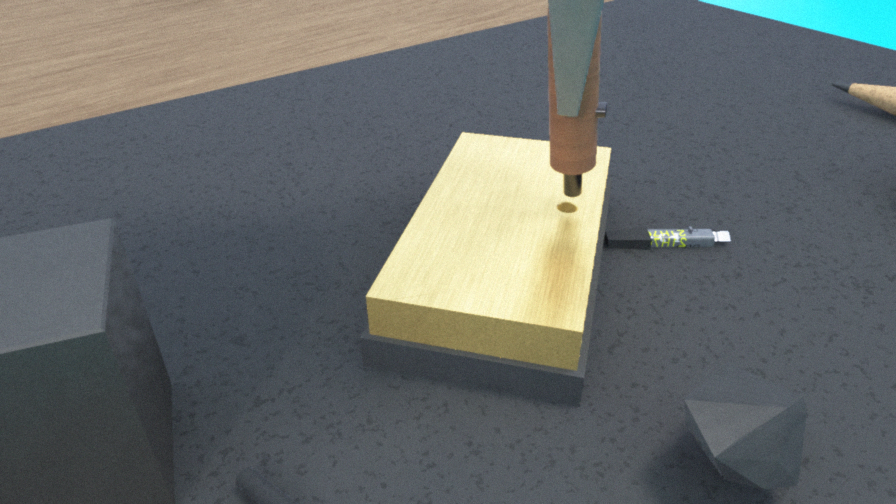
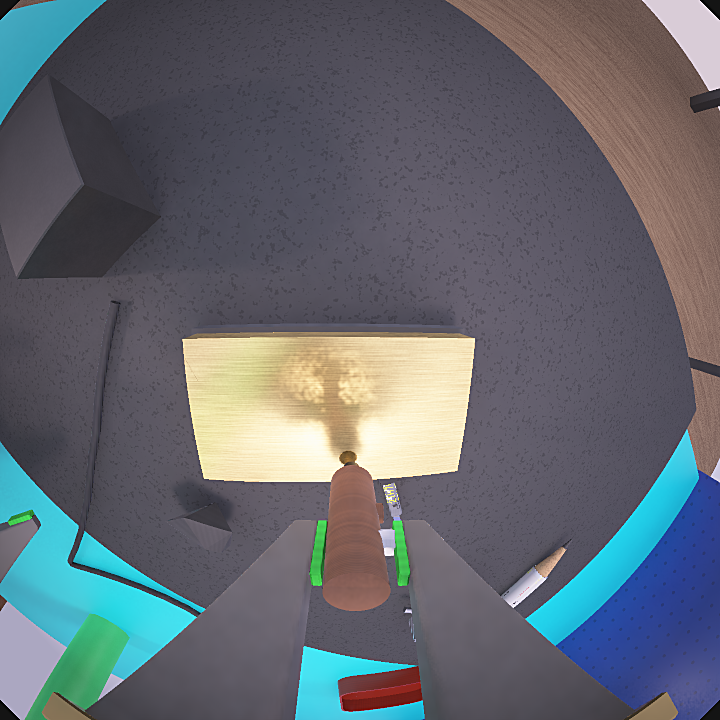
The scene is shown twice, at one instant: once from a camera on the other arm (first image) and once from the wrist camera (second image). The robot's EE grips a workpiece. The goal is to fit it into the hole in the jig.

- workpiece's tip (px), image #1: (572, 192)
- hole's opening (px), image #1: (567, 207)
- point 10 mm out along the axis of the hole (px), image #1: (570, 179)
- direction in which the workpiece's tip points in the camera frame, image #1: [0.11, 0.78, 0.62]
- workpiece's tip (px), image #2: (351, 468)
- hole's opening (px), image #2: (348, 458)
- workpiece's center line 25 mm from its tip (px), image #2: (352, 507)
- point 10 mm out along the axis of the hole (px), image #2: (350, 472)
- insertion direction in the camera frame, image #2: [-0.13, -0.22, 0.97]
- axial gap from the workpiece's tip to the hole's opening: 0.5 cm
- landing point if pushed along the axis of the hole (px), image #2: (349, 460)
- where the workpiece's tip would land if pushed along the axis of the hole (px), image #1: (571, 206)

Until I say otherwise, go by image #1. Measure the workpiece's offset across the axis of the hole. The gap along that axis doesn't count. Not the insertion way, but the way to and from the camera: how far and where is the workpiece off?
1 mm too far from the camera

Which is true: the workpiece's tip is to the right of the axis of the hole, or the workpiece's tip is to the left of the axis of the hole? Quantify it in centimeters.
0.1 cm right

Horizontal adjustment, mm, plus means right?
-1 mm

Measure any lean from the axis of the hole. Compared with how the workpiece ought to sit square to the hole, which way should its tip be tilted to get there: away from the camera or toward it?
Toward it

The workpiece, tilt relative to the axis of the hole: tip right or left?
right

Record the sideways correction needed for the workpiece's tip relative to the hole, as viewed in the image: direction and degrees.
Left, 5°
